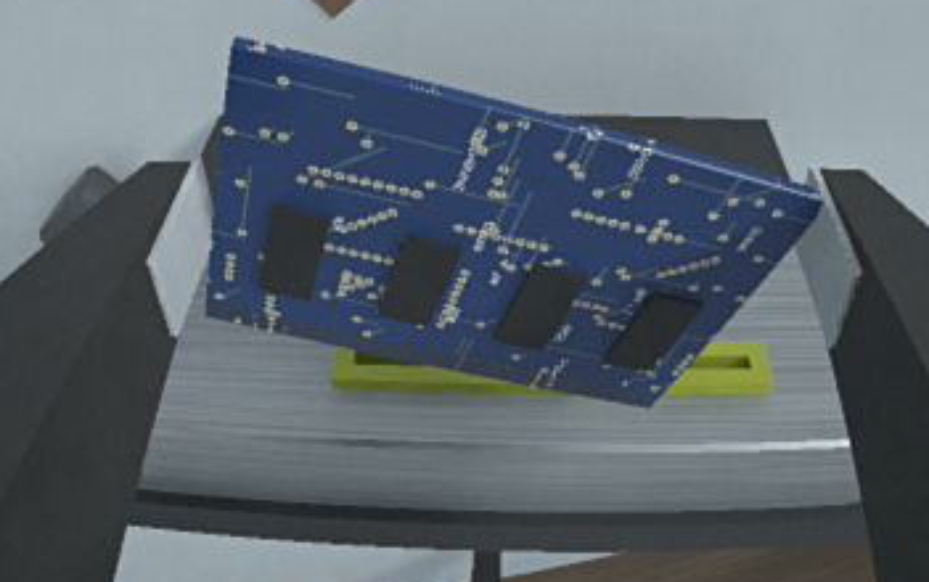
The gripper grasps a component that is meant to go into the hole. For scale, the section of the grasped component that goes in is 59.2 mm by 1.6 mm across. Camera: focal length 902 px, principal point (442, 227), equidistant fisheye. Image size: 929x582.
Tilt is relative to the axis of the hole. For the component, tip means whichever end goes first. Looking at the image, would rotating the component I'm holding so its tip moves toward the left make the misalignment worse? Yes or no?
Yes

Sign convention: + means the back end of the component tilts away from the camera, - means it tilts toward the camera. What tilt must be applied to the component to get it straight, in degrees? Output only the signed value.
+10

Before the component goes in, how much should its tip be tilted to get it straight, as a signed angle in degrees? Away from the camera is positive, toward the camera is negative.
-10°

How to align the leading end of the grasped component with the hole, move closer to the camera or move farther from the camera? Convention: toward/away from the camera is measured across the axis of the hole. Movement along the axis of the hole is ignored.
farther
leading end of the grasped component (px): (435, 362)
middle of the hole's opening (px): (554, 361)
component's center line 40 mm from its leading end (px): (541, 147)
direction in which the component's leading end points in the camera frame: [-0.25, 0.62, 0.75]
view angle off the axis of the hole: 42 deg
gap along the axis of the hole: 15 mm
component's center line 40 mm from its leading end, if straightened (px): (420, 88)
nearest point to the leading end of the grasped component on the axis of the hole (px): (560, 287)
